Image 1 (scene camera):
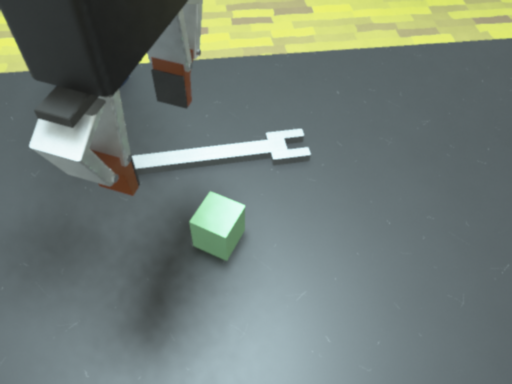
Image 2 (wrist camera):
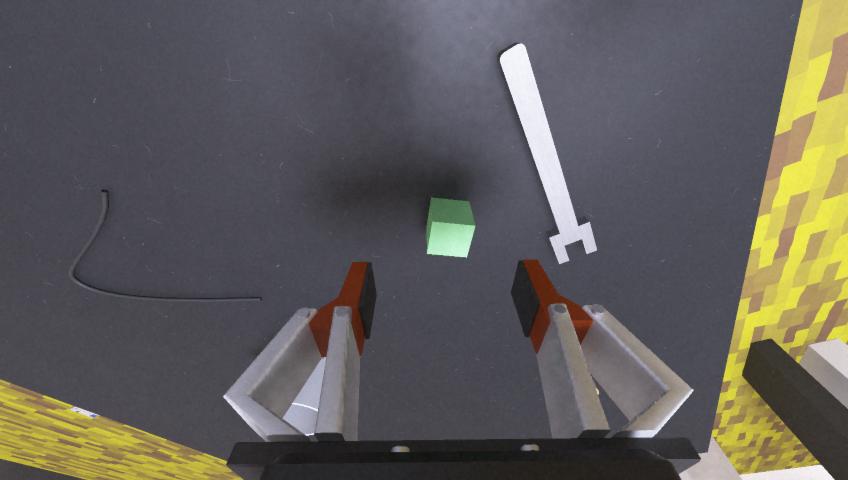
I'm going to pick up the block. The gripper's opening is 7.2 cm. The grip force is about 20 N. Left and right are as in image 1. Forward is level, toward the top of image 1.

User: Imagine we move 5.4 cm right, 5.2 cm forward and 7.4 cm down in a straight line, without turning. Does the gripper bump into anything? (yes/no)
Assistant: no
